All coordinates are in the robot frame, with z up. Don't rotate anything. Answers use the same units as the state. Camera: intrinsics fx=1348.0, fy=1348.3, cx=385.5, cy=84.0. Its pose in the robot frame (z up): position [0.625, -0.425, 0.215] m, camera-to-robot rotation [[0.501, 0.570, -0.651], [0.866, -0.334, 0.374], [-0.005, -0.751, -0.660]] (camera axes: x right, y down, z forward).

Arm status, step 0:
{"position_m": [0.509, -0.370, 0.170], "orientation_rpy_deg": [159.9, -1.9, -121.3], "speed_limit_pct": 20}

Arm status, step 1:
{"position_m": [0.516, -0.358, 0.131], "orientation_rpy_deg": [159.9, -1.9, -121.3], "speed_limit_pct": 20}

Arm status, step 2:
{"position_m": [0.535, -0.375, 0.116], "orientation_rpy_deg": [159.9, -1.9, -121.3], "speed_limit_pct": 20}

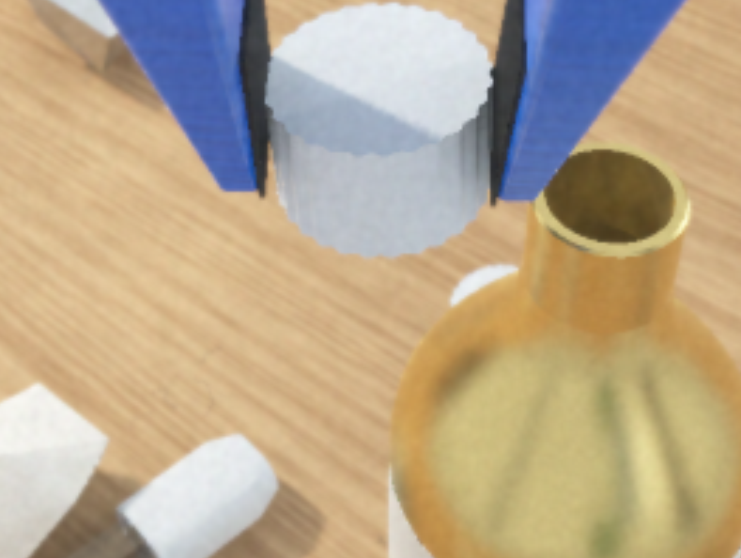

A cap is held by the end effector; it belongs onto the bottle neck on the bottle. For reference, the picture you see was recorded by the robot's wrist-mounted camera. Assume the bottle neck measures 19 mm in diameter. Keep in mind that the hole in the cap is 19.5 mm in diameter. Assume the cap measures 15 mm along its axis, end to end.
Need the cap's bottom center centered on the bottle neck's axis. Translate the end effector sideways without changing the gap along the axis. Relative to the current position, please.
[0.006, 0.027, 0.000]
